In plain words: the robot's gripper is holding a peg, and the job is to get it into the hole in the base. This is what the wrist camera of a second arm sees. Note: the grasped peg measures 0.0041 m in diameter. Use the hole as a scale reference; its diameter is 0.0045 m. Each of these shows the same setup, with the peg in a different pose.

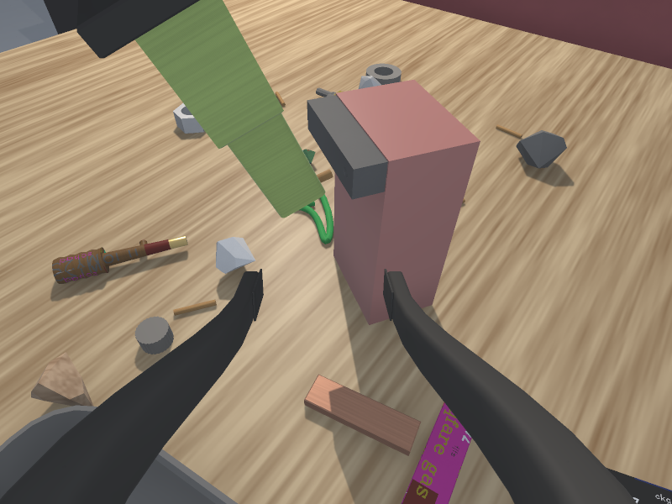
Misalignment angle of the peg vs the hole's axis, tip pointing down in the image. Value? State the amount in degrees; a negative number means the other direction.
-11
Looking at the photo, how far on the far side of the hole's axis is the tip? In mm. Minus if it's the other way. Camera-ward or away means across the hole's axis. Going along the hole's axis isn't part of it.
1
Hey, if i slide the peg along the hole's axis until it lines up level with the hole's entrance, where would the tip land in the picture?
(344, 170)
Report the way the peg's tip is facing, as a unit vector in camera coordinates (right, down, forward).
[0.88, -0.43, 0.19]

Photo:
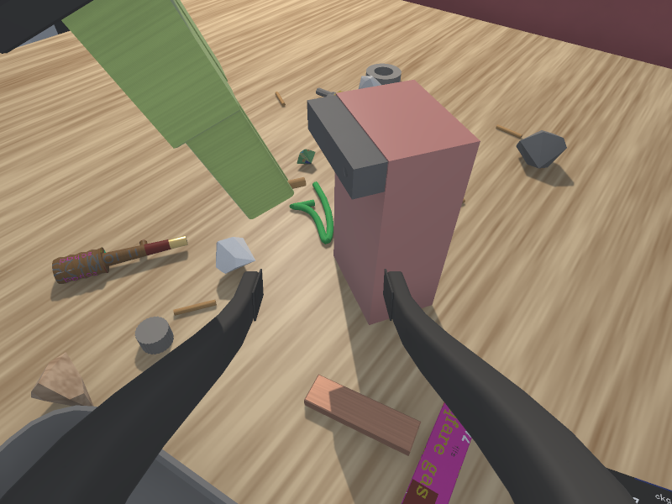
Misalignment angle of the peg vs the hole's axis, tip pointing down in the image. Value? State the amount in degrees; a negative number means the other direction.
0
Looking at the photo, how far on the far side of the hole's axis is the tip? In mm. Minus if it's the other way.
0
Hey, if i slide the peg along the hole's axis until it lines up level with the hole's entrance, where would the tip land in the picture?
(345, 172)
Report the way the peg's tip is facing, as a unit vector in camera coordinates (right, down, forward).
[0.93, -0.25, 0.25]

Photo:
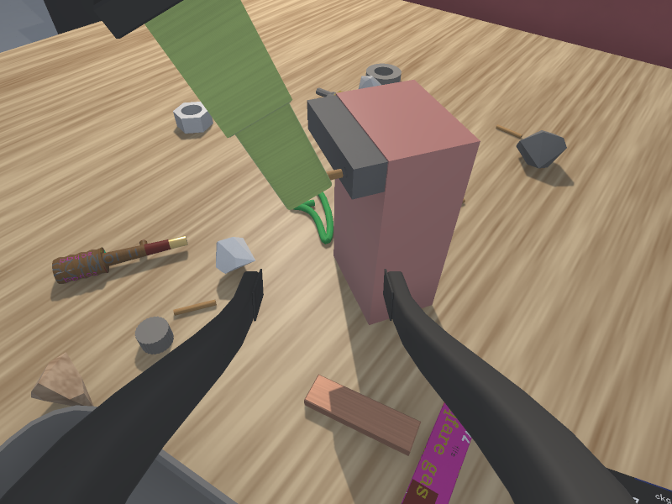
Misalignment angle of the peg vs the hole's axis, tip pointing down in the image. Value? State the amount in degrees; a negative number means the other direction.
0
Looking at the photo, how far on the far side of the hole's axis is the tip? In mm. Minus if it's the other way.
0
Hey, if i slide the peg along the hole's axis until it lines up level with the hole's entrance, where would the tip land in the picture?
(345, 172)
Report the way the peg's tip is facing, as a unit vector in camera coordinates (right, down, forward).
[0.94, -0.25, 0.25]

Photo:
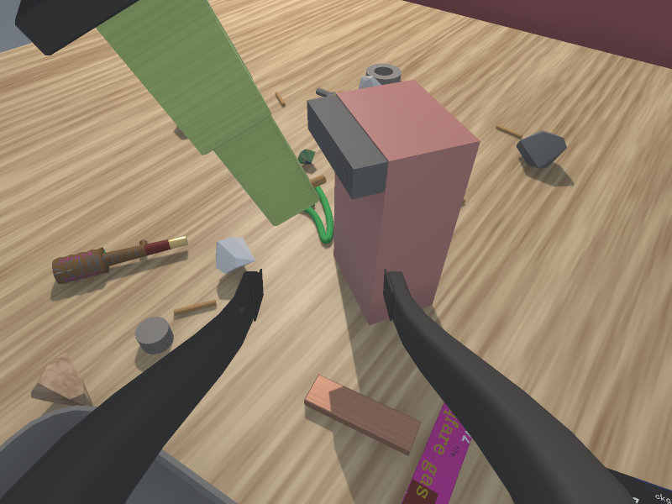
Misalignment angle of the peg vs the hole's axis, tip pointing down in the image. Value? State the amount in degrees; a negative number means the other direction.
-9
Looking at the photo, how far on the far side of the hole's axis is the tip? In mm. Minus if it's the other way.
-4
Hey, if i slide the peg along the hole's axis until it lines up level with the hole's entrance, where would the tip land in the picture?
(348, 173)
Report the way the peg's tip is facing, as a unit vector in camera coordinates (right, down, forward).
[0.81, -0.42, 0.41]

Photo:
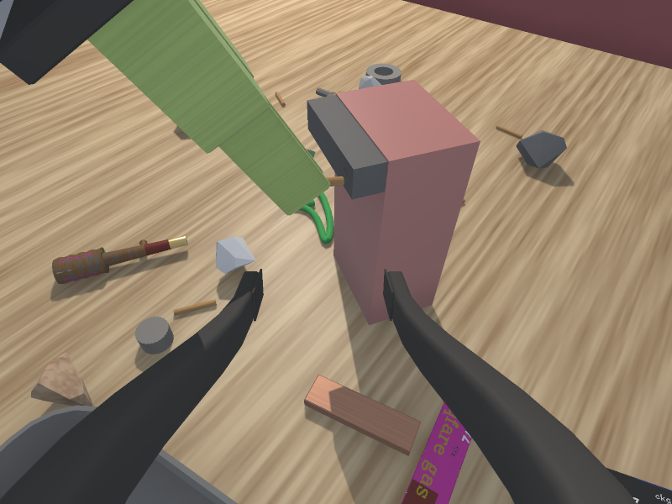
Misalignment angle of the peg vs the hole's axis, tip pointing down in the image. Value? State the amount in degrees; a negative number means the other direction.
8
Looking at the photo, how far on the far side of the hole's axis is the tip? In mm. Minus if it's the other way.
-6
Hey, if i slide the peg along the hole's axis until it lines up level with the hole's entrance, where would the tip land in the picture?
(351, 179)
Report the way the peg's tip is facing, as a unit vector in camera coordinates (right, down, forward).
[0.91, -0.12, 0.40]

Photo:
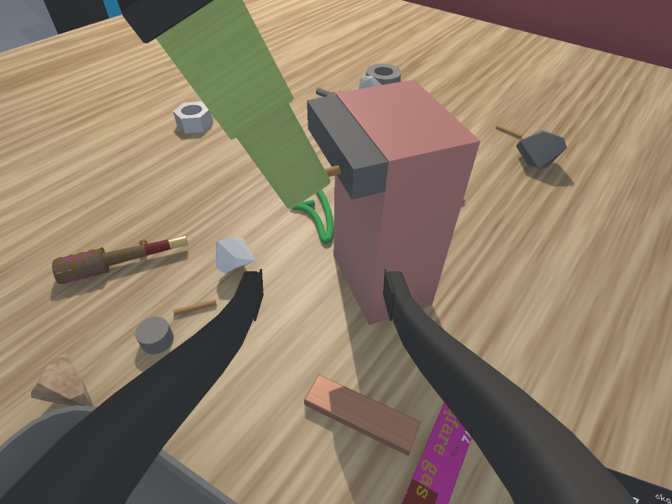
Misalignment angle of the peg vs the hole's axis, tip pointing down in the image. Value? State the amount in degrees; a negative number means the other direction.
-3
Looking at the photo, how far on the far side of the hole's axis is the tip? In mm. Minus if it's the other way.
2
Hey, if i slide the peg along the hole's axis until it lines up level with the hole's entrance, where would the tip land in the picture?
(343, 168)
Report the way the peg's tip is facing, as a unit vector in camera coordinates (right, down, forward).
[0.91, -0.31, 0.29]

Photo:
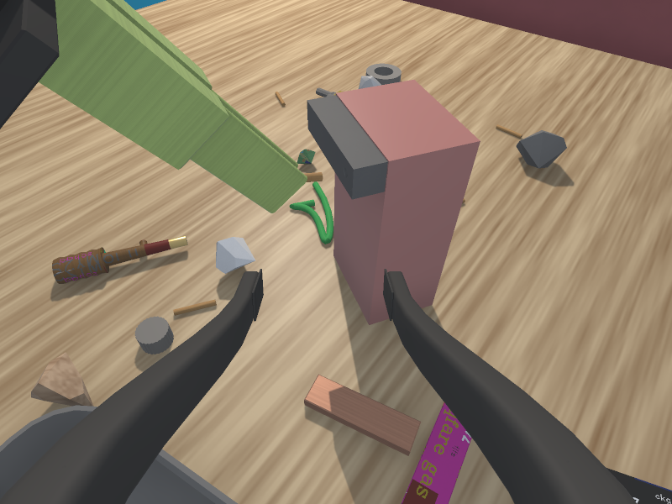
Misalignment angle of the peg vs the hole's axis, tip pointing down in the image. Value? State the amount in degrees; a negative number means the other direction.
8
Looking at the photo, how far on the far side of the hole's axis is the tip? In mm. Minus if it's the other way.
1
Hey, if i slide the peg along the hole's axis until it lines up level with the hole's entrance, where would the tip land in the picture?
(344, 171)
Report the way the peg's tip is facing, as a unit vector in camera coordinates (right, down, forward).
[0.96, -0.12, 0.26]

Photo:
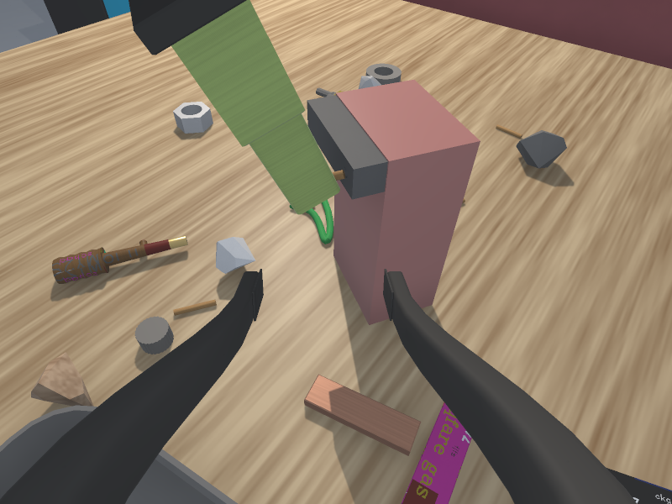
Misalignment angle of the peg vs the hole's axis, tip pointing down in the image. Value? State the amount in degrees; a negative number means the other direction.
-1
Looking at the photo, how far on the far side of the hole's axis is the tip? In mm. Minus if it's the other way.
-1
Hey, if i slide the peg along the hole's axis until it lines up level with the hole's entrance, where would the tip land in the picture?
(346, 173)
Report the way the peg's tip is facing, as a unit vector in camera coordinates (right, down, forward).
[0.95, -0.18, -0.25]
